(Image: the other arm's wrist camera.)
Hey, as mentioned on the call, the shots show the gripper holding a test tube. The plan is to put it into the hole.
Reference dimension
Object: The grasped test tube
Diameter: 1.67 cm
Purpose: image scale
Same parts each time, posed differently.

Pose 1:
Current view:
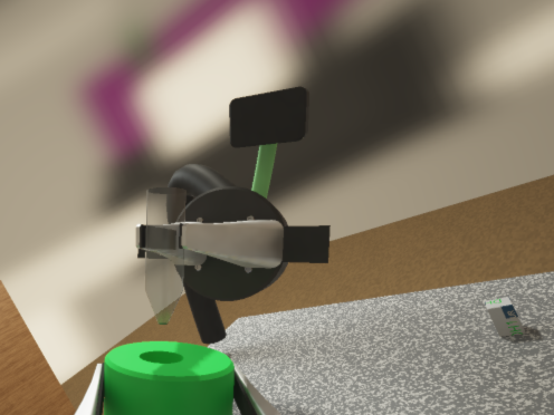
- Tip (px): [162, 323]
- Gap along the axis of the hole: 1.48 cm

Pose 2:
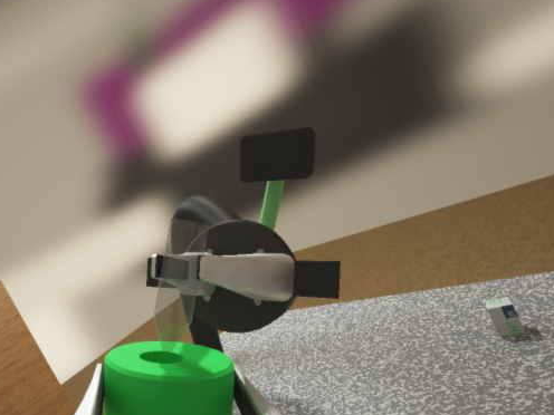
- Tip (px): [166, 350]
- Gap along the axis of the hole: 0.24 cm

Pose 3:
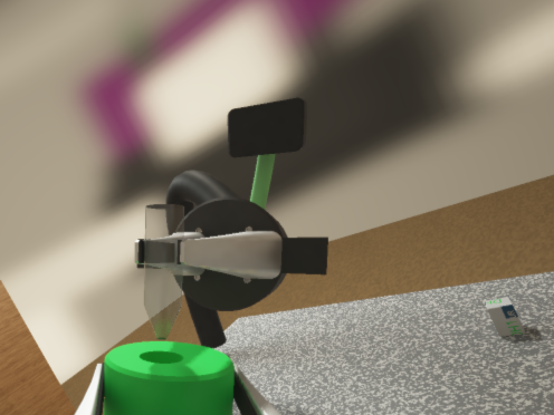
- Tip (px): [161, 338]
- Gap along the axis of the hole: 0.81 cm

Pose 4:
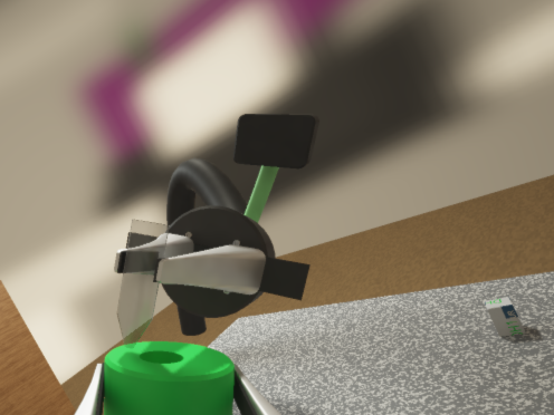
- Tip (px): [129, 346]
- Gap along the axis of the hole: 0.24 cm

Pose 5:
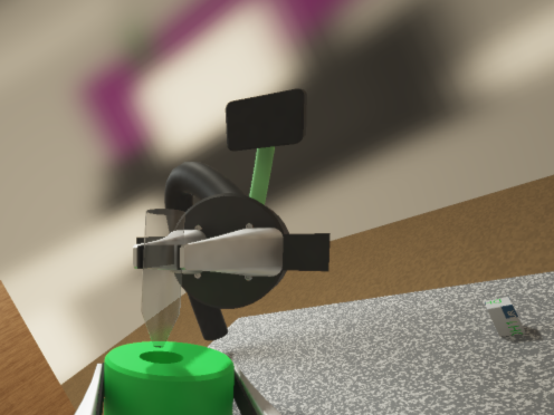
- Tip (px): [158, 346]
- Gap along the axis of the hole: 0.57 cm

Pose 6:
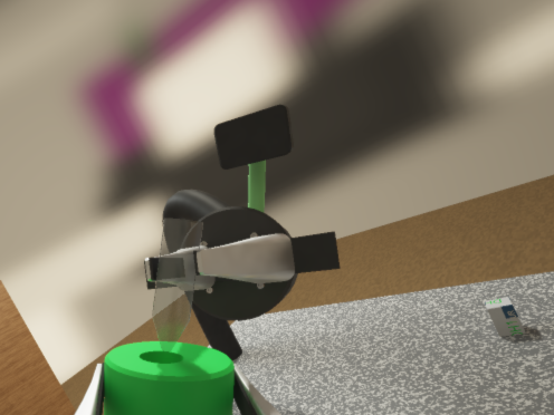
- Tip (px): [166, 350]
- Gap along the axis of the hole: 0.26 cm

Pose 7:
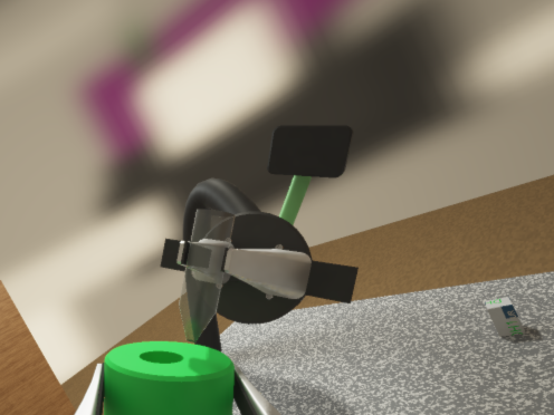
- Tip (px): [190, 340]
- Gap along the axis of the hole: 0.68 cm

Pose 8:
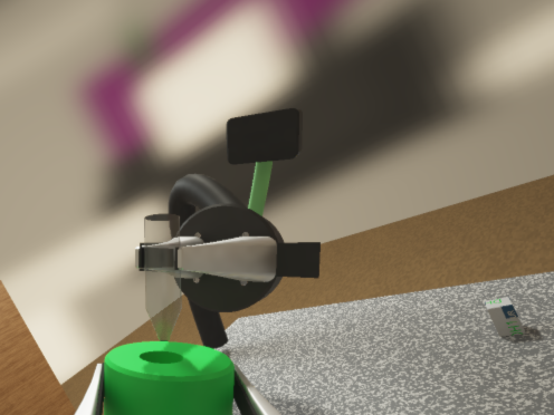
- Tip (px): [164, 340]
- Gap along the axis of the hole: 0.53 cm
